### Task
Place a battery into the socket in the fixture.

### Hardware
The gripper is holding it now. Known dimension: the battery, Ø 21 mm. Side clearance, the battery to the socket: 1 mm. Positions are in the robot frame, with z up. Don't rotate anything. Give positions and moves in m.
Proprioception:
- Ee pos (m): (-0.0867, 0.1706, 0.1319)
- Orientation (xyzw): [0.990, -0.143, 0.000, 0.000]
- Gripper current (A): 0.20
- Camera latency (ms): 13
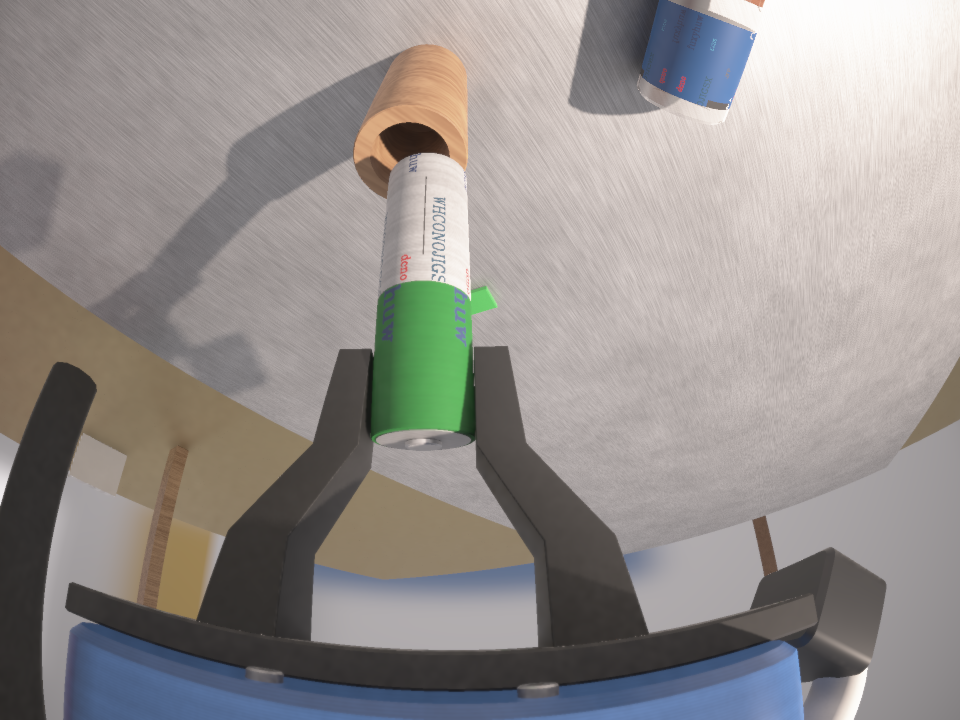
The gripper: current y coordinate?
0.1706
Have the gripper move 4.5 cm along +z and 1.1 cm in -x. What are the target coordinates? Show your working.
Now at (-0.0867, 0.1706, 0.1319)
Move by (-0.0110, 0.0000, 0.0450)
x: -0.0867 - 0.0110 = -0.0977
y: 0.1706 + 0.0000 = 0.1706
z: 0.1319 + 0.0450 = 0.1769
So: (-0.0977, 0.1706, 0.1769)
